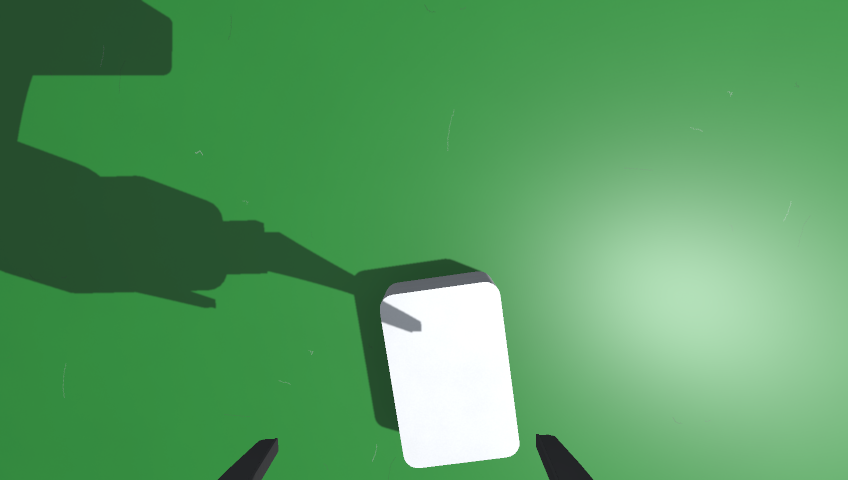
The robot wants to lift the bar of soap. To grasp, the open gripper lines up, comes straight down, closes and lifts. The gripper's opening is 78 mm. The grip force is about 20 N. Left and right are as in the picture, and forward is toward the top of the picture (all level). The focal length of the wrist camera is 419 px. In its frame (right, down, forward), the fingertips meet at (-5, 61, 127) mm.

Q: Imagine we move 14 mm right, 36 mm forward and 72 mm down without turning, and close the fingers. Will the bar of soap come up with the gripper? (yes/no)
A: no

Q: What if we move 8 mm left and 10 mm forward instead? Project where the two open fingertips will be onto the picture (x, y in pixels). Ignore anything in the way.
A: (250, 412) and (510, 408)

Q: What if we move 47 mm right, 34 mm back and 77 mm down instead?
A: (432, 415) and (591, 413)

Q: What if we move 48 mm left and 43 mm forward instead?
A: (112, 306) and (375, 300)

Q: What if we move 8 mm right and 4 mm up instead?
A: (302, 451) and (567, 447)

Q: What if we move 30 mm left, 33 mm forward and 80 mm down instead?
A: (275, 281) and (435, 277)

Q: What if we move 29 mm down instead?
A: (306, 397) and (516, 393)

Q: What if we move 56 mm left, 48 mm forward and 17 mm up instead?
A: (25, 303) and (332, 296)
